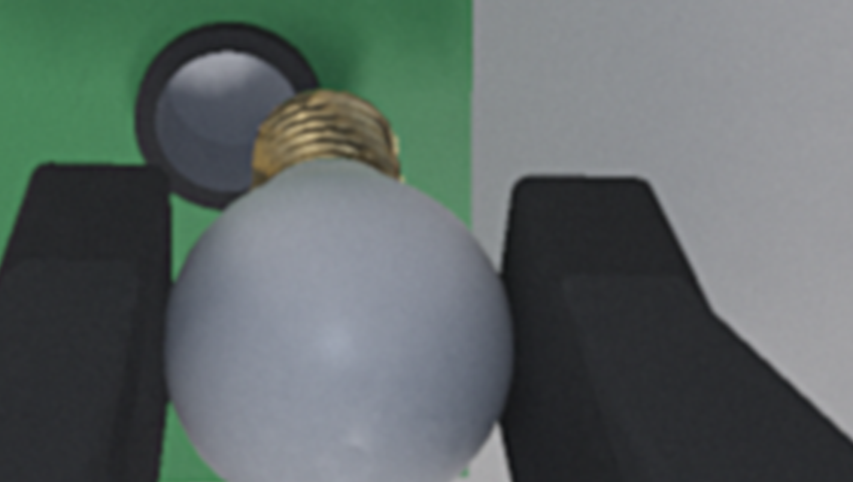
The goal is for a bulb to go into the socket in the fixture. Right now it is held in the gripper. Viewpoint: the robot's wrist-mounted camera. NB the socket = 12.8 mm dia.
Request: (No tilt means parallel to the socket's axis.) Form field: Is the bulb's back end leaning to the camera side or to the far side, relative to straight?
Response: The back end leans 9° to the far side.

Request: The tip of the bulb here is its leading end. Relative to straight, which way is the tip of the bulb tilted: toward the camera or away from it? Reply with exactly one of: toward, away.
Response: toward

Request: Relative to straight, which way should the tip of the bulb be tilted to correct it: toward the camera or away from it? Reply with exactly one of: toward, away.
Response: away

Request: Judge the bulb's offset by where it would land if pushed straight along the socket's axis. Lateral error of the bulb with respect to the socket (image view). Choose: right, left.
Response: Right
